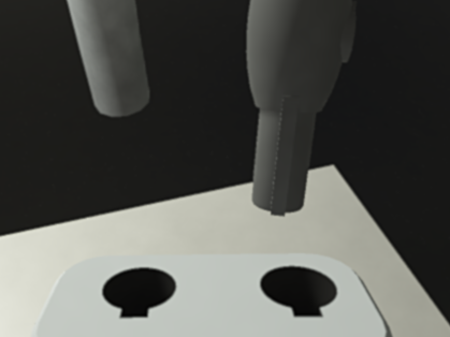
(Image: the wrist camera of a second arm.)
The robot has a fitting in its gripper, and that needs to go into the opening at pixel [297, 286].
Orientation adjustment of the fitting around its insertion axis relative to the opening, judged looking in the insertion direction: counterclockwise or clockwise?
counterclockwise
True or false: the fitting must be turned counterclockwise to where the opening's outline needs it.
True
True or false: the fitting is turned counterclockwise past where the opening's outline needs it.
False
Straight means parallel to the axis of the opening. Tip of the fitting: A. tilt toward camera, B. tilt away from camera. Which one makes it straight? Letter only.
B
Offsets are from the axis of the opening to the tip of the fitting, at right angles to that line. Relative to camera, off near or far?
Far
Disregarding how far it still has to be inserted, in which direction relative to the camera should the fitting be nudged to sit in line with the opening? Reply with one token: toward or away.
toward
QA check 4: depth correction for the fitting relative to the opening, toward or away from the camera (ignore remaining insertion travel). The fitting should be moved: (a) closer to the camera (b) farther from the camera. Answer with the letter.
a
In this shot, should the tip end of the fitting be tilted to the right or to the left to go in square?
It should be tilted to the right.
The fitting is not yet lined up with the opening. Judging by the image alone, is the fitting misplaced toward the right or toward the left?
Toward the left
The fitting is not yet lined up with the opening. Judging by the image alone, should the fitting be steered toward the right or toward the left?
Toward the right
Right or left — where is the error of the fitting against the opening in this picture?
Left
